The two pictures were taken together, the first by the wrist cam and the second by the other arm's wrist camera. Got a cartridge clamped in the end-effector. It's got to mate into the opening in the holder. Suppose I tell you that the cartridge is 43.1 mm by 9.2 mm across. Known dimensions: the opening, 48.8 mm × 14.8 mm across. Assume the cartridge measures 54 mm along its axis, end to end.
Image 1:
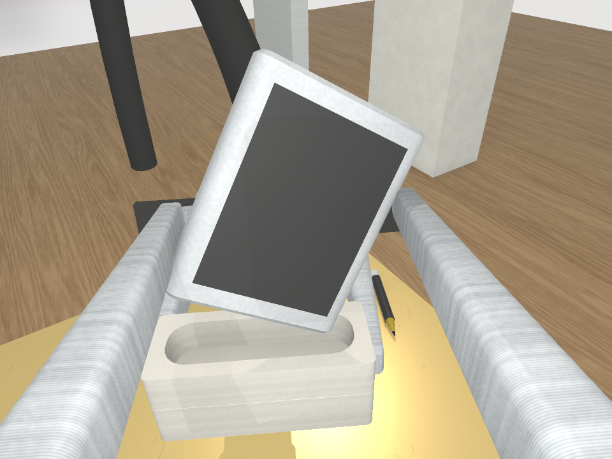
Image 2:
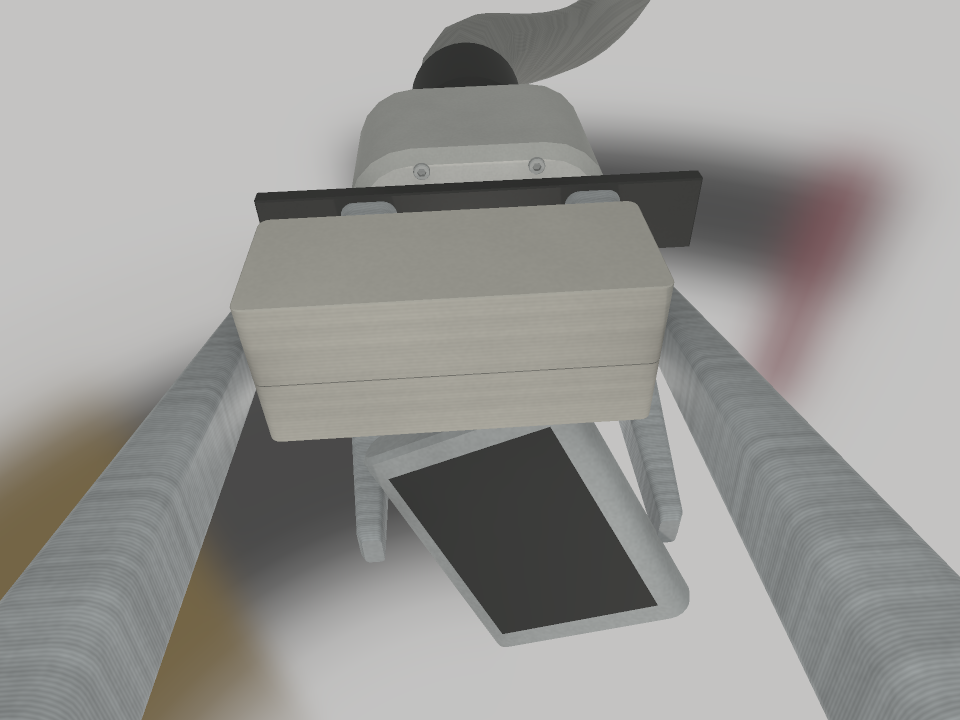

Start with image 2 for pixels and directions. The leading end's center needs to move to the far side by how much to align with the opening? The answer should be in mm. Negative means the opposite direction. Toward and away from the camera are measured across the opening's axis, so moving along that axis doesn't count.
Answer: -4
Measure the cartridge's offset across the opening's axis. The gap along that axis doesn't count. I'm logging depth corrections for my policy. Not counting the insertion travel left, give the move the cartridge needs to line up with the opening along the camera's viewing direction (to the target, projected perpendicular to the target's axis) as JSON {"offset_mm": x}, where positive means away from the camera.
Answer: {"offset_mm": -4}
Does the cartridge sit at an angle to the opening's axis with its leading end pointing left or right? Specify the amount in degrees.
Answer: left, 27.1°
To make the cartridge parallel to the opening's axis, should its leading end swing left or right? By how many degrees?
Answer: right, 27.1°
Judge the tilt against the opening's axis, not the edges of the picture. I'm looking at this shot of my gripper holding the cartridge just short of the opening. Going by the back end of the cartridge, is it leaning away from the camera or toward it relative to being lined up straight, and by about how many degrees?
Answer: Toward the camera, 18.6°
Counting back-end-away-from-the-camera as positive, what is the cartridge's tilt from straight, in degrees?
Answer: -18.6 degrees
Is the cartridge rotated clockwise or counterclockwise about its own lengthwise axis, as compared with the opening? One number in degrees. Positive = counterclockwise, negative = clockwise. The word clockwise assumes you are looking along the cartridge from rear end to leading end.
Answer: +14.2
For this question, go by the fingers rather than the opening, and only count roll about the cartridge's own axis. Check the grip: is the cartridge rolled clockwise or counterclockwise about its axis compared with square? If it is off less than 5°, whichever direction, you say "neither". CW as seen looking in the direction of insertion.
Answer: counterclockwise
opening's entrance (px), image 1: (260, 337)
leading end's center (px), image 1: (251, 310)
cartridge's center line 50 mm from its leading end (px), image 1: (340, 110)
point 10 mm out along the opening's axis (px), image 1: (256, 308)
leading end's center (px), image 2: (456, 417)
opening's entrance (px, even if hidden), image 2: (459, 378)
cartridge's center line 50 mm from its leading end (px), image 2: (581, 606)
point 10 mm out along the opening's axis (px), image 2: (461, 422)
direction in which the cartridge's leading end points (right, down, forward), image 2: [-0.49, -0.79, -0.35]
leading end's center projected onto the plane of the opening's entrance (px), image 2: (453, 361)
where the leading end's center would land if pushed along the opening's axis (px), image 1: (256, 349)
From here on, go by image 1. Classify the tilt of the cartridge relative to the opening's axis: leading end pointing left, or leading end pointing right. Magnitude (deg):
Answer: left, 29.2°
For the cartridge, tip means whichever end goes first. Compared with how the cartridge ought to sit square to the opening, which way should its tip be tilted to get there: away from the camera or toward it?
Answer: Away from the camera
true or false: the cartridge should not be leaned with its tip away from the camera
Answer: false
